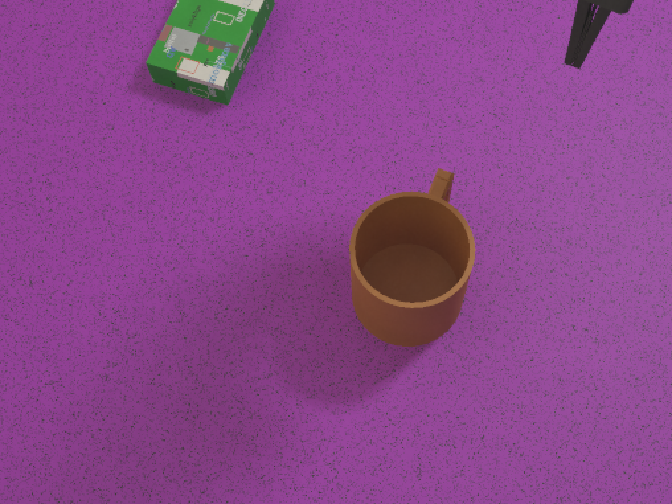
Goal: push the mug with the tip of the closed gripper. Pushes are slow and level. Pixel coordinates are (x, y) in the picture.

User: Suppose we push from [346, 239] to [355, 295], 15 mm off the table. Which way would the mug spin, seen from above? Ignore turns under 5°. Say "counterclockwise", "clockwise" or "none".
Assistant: counterclockwise

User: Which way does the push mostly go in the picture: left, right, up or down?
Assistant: down
